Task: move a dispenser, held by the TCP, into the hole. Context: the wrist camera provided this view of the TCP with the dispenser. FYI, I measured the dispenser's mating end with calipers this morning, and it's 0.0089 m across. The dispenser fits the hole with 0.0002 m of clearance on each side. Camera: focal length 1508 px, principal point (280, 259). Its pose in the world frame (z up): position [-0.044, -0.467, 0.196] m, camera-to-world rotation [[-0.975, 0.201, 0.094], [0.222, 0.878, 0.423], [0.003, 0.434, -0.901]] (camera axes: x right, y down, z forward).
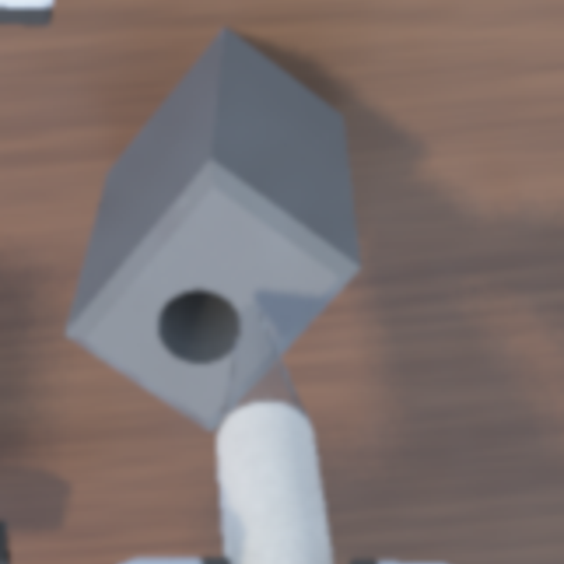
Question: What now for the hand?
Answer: Tilt the dispenser's back end 5° to the left and 5° toward the viewer, pivoting on its leading end. Move the dispenser 5.4 mm to the left and 4.6 mm away from the viewer. Then push it straight in.

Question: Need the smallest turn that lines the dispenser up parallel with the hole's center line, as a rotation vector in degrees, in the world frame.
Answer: [7, 3, 0]

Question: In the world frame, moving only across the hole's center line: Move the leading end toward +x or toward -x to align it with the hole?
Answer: +x

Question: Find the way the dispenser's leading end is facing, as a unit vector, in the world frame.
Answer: [0.05, -0.11, -0.99]
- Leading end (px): (250, 310)
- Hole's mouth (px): (199, 327)
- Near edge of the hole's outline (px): (201, 289)
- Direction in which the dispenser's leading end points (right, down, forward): [-0.08, -0.52, 0.85]
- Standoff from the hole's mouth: 4.2 mm
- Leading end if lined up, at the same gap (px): (197, 345)
